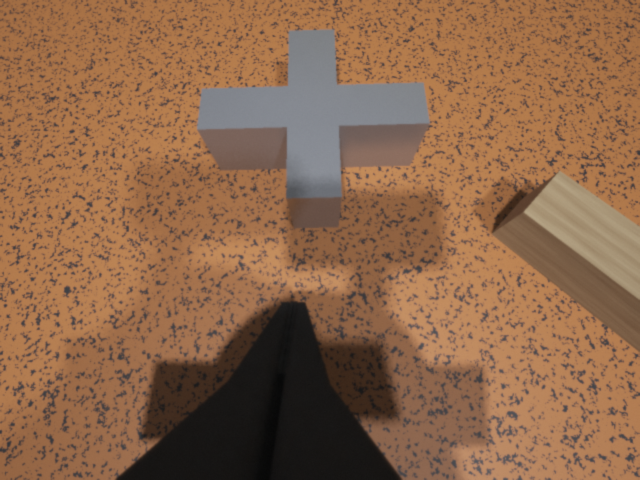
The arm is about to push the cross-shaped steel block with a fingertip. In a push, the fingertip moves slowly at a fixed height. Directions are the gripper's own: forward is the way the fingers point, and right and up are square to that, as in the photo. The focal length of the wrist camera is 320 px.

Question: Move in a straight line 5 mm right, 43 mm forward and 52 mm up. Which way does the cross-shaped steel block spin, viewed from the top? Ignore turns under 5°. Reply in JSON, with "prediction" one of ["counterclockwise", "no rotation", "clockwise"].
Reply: {"prediction": "no rotation"}

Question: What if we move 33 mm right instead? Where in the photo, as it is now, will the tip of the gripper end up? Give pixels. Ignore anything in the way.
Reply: (394, 324)
